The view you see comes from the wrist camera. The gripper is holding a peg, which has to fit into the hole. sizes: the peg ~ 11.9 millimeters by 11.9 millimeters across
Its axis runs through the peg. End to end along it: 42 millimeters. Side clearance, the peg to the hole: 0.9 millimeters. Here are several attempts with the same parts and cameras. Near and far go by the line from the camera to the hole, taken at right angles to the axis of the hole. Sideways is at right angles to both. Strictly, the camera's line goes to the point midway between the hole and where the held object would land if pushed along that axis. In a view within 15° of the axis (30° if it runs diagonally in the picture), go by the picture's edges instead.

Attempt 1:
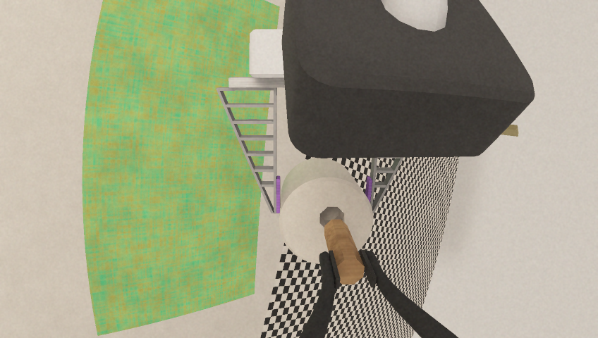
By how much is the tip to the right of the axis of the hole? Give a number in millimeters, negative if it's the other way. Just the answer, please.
0
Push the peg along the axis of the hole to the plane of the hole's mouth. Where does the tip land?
x=332, y=218
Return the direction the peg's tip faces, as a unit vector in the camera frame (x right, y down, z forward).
[-0.03, -0.24, 0.97]

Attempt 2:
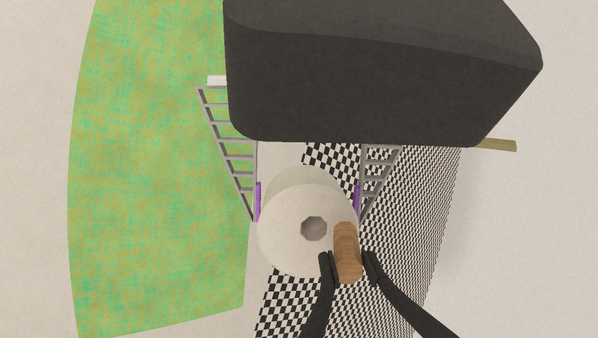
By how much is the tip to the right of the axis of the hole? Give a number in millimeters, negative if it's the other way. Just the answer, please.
15
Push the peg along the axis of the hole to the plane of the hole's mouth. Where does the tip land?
x=344, y=231
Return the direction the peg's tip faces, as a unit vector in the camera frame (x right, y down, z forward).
[0.10, -0.21, 0.97]

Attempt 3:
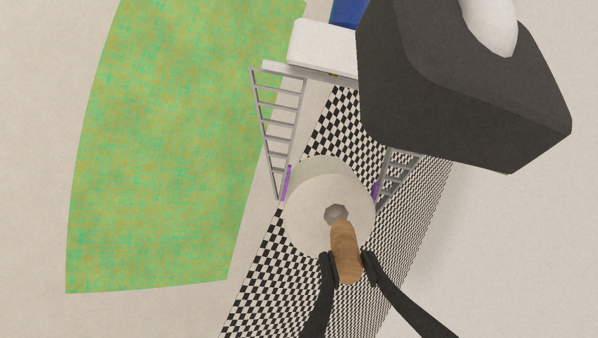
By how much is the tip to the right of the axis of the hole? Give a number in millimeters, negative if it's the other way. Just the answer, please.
0
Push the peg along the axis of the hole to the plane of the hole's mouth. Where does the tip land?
x=337, y=216
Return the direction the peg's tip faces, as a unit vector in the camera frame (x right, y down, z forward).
[0.06, -0.24, 0.97]

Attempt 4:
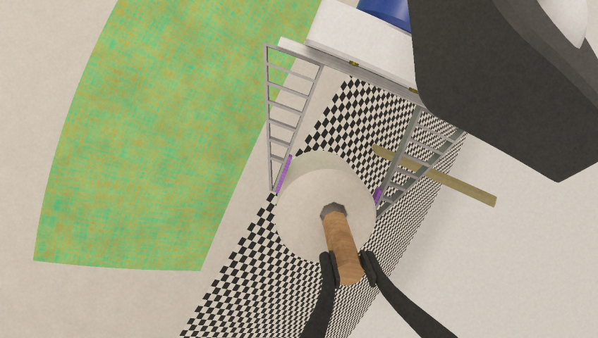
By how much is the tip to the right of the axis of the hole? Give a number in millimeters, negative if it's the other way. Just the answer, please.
-1
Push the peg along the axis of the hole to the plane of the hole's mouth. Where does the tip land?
x=333, y=218
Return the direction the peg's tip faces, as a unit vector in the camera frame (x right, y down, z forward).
[-0.05, -0.37, 0.93]

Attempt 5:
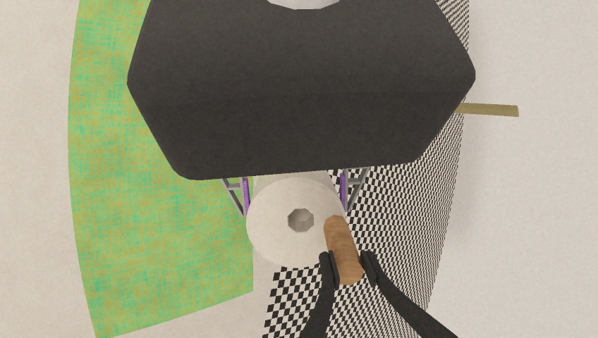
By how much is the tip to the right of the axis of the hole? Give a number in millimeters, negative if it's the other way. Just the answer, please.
17
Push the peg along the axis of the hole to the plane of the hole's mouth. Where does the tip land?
x=333, y=220
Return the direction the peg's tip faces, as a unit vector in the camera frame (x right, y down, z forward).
[-0.04, -0.31, 0.95]

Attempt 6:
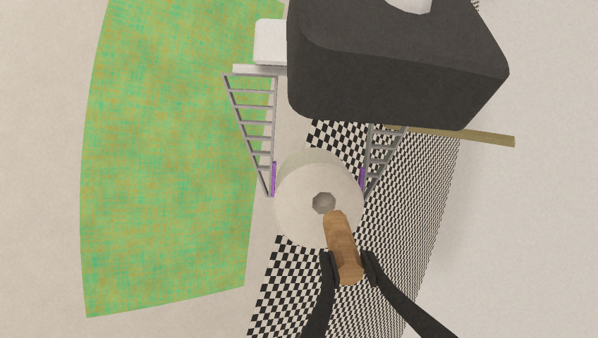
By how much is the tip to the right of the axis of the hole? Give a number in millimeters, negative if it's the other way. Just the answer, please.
3
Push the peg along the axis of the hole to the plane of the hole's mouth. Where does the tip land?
x=328, y=203
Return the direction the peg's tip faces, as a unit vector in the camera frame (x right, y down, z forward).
[-0.06, -0.41, 0.91]

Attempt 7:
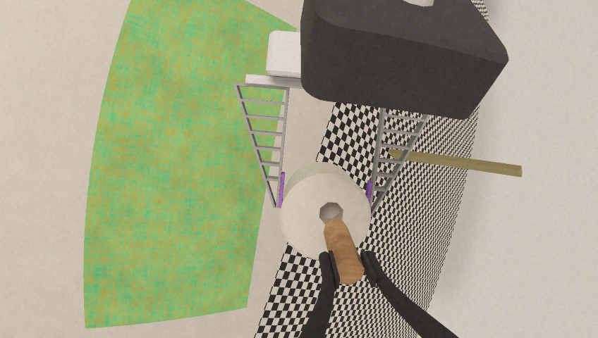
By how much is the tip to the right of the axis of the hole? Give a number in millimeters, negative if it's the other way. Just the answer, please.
-1
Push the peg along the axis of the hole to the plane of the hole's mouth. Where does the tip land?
x=331, y=217
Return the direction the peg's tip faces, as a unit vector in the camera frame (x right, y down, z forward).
[-0.03, -0.24, 0.97]

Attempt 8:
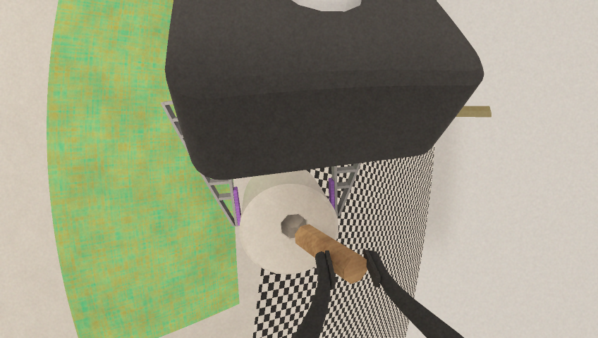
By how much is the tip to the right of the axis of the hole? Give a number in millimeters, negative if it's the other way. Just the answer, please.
4
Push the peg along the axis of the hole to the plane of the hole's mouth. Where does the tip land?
x=302, y=227
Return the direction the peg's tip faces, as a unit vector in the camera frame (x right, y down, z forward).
[-0.47, -0.17, 0.86]
